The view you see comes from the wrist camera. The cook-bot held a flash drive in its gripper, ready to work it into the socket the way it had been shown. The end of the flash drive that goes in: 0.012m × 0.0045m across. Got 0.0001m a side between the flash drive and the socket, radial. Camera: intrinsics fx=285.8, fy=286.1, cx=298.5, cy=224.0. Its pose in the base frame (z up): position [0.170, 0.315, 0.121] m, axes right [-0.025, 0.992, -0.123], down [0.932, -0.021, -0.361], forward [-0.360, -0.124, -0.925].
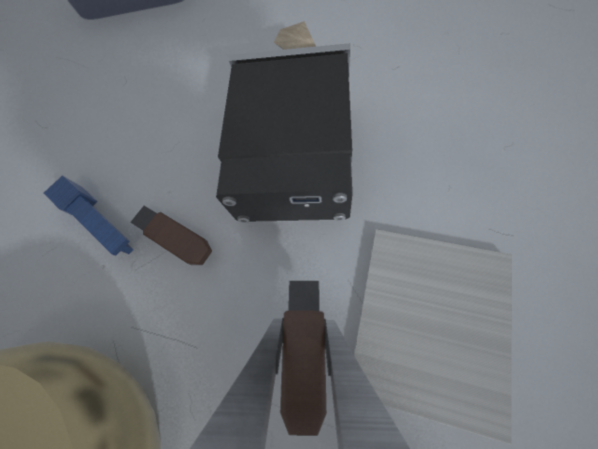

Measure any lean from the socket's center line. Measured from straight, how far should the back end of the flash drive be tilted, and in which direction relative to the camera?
6°, away from the camera

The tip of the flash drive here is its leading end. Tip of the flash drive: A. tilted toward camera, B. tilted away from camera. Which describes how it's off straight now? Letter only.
B

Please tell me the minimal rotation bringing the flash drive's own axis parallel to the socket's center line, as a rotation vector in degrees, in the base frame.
[0, 6, -1]

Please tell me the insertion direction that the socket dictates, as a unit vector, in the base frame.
[-1.00, 0.00, 0.00]
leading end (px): [304, 281]
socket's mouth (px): [305, 199]
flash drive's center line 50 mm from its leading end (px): [303, 432]
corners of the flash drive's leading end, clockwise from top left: [289, 280], [319, 280], [318, 283], [289, 283]
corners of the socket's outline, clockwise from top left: [291, 197], [319, 197], [319, 201], [293, 202]
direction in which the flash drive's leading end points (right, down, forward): [0.01, -0.89, 0.46]
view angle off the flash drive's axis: 74°
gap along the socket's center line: 36.8 mm
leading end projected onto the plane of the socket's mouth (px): [305, 199]
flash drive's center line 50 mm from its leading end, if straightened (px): [301, 428]
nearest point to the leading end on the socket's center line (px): [304, 281]
